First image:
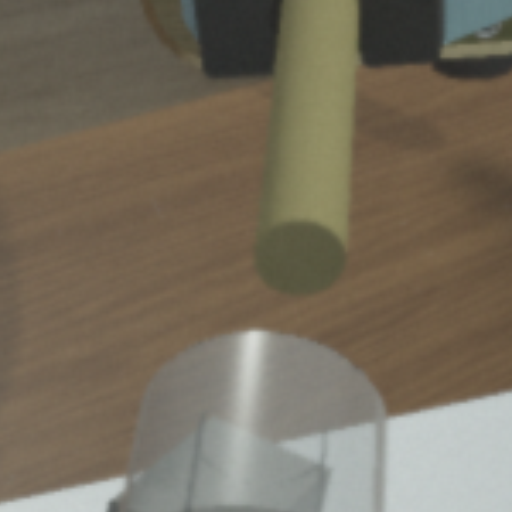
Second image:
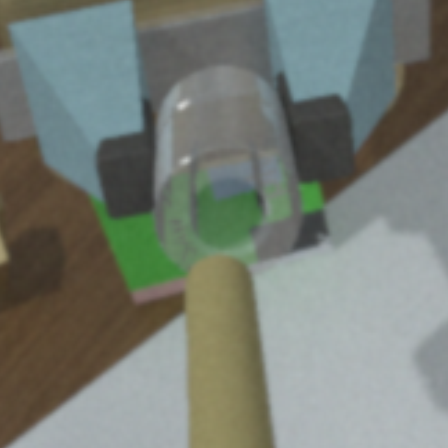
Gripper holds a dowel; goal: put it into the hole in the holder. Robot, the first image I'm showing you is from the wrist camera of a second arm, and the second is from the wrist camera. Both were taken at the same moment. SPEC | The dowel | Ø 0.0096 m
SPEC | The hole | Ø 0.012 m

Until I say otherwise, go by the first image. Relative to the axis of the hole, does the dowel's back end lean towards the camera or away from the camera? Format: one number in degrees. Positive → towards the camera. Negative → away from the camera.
3

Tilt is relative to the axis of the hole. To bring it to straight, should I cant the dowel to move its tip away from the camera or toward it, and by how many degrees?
Tip toward the camera, 3°

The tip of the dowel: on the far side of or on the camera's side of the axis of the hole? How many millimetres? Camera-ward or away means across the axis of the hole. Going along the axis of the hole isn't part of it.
Camera's side, 2.1 mm

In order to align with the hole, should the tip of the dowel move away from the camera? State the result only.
Yes

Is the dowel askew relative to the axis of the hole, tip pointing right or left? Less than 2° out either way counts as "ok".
ok

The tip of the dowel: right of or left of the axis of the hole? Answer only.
Right

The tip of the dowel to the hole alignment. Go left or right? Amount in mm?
Left, 1.8 mm

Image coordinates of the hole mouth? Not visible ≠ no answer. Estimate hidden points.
(262, 429)

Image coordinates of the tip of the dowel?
(299, 258)

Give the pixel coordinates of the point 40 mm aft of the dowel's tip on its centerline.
(317, 48)

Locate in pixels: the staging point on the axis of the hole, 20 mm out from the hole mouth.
(277, 299)

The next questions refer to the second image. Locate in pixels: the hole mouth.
(228, 218)

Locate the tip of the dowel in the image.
(219, 286)

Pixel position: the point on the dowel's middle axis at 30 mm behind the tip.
(228, 402)

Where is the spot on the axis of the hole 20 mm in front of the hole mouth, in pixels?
(233, 281)

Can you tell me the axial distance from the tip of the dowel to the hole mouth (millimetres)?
24.3 mm

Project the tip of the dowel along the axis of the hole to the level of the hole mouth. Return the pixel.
(214, 208)

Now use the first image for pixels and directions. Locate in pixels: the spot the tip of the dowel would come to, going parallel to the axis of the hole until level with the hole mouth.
(283, 414)
